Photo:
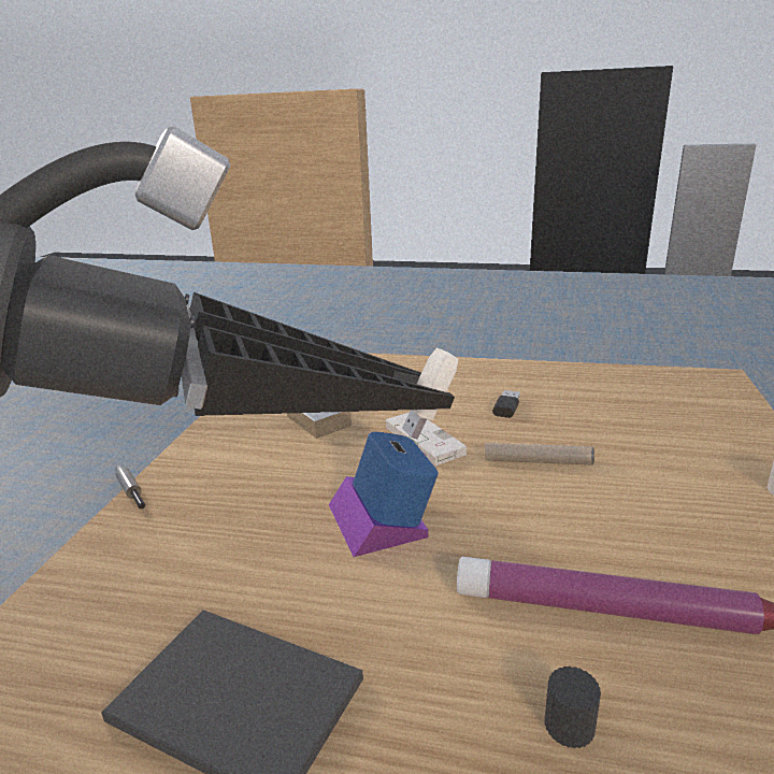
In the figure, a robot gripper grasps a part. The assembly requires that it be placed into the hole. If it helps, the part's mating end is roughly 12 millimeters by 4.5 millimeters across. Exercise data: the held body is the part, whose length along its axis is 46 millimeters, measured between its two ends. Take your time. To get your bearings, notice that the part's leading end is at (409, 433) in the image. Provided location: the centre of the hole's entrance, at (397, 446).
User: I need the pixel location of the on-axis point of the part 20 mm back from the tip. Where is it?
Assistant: (425, 399)

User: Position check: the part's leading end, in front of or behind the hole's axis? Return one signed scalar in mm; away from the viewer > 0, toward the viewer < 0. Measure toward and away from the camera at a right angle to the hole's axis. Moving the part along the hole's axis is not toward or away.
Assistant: -1

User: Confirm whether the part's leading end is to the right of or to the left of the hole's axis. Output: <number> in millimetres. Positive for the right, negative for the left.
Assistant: 4

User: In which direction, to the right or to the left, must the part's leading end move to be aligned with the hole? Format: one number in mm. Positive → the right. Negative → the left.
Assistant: -4

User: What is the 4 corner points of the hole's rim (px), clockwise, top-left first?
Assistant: (389, 441), (397, 442), (405, 452), (397, 451)

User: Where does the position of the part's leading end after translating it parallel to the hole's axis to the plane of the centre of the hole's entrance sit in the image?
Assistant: (404, 450)

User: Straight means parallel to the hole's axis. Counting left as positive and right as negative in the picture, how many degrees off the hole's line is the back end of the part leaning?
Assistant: -6°

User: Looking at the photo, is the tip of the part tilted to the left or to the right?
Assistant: To the left.

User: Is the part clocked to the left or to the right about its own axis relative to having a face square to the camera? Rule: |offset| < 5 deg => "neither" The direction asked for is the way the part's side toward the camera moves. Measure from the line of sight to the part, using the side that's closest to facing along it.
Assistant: right

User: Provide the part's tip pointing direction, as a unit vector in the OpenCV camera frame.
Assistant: [-0.41, 0.89, 0.19]

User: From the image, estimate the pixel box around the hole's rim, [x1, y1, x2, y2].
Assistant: [389, 441, 405, 452]

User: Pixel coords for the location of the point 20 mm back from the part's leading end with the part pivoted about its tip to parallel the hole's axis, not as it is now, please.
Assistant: (421, 398)

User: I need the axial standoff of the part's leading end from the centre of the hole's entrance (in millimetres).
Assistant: 10 mm

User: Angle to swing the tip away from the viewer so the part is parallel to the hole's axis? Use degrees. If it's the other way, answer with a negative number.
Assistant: 6

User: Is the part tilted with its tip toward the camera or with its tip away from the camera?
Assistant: It's tilted 6° with its tip toward the camera.
